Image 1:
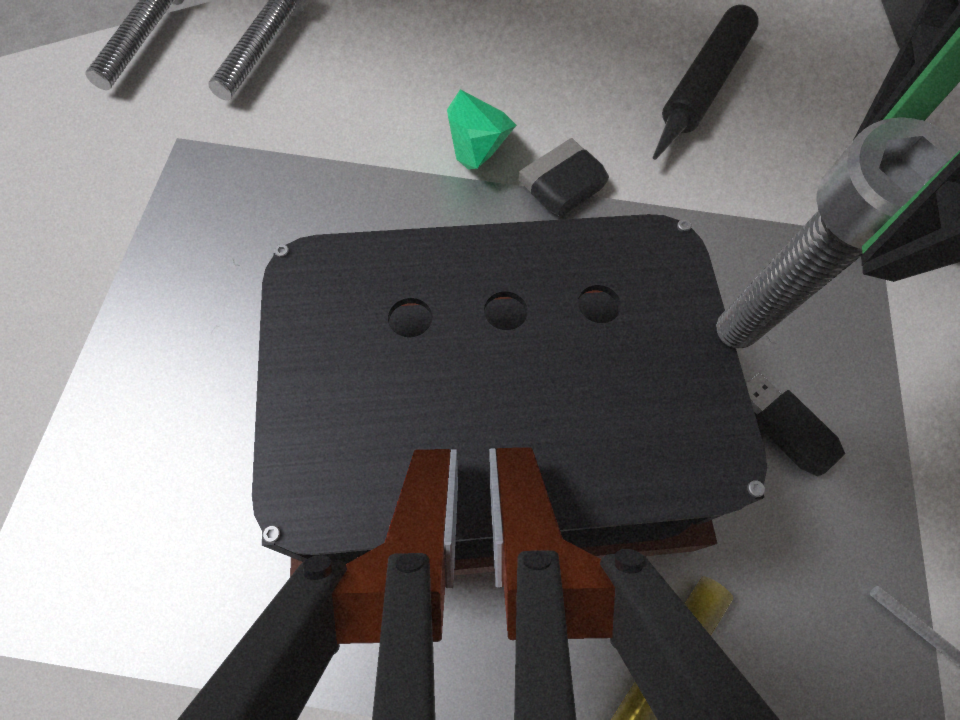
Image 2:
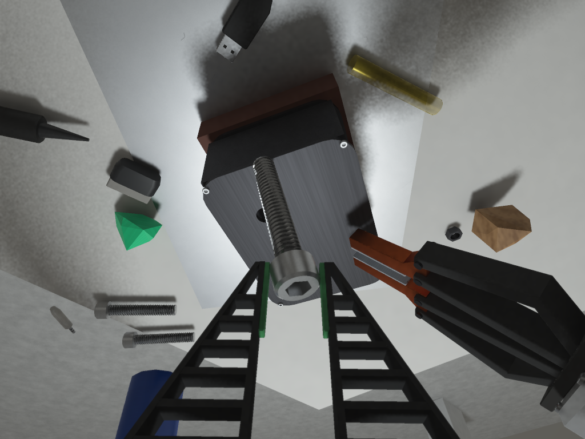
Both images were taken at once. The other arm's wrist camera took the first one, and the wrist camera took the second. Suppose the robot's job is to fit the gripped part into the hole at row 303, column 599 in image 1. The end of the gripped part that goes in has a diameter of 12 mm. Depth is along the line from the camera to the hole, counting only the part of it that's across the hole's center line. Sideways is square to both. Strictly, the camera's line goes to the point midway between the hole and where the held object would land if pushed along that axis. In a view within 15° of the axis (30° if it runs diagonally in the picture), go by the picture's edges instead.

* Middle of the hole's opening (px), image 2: [266, 215]
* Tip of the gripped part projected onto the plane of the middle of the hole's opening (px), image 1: [732, 334]
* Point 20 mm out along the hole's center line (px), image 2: [267, 237]
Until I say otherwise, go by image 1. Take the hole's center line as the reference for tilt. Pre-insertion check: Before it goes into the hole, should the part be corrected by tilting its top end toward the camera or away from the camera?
Its top end should be tilted 9.4° away from the camera.
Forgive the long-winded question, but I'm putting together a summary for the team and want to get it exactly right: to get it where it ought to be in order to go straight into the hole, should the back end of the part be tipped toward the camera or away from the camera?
Away
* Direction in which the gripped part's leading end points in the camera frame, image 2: [-0.22, -0.70, 0.68]
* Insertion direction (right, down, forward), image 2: [-0.07, -0.67, 0.74]
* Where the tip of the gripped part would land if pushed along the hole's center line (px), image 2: [263, 161]
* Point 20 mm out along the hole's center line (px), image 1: [615, 267]
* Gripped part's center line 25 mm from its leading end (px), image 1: [771, 296]
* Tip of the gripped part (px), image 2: [263, 164]
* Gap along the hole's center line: 3.2 mm
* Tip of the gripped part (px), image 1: [736, 329]
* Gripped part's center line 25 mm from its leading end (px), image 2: [271, 194]
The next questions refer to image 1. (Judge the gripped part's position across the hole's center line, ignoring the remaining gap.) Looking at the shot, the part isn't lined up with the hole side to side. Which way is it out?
Right
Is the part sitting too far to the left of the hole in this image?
No
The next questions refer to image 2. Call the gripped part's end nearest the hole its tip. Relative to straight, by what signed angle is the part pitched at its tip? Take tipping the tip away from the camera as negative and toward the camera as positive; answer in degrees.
+3.3°
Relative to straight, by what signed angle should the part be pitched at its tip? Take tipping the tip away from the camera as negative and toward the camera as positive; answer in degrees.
-3.3°
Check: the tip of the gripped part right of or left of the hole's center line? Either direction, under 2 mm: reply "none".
none
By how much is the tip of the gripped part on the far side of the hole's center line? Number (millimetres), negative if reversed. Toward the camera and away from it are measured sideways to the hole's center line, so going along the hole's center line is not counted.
-38.7
